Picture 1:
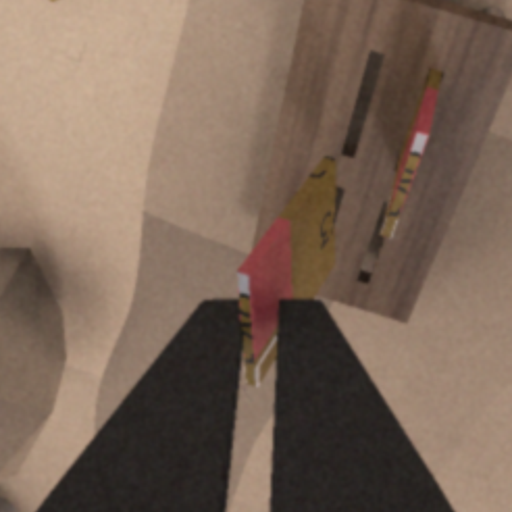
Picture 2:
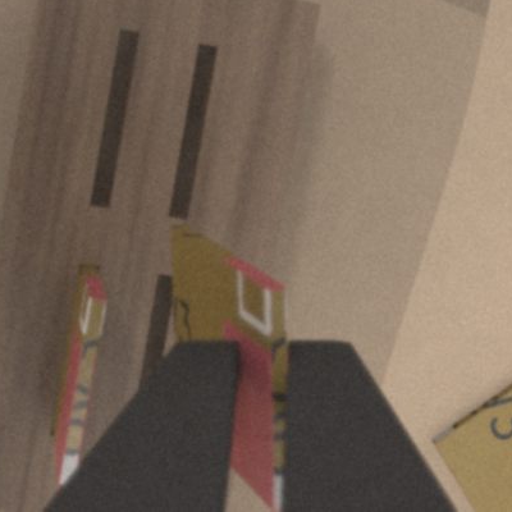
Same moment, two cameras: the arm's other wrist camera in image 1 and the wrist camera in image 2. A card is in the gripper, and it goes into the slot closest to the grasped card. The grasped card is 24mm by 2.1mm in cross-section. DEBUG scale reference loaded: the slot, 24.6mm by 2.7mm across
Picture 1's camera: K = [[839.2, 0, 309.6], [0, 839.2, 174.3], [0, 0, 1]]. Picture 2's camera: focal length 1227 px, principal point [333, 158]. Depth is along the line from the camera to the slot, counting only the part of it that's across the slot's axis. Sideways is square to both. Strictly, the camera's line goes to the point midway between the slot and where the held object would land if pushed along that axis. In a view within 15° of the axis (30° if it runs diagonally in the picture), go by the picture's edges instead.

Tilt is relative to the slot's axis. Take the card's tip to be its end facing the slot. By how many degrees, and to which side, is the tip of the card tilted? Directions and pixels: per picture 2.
9° to the left
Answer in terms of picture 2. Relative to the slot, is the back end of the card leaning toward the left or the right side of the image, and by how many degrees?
Toward the right side, 9 degrees
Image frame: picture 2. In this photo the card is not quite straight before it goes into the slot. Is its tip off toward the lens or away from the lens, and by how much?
Toward the lens, 7°
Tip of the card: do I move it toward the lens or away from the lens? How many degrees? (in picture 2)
Away from the lens, 7°
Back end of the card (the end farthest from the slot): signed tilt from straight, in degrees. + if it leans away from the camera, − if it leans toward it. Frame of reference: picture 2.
7°
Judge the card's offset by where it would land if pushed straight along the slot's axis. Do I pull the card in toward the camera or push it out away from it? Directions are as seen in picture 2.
Push it out away from the camera, 9.1 mm.
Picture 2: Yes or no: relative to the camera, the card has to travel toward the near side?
No
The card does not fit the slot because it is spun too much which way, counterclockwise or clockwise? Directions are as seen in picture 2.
counterclockwise
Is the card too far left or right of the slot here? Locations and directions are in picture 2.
right
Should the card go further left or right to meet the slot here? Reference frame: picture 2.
left
